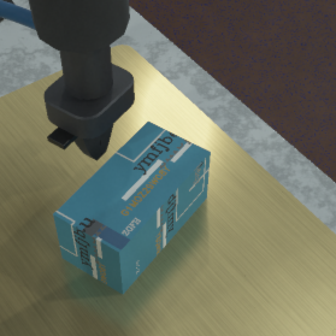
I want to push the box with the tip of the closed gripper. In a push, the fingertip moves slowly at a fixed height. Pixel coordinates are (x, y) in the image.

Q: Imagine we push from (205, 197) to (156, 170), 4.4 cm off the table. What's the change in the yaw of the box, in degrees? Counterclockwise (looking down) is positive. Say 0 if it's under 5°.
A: 27
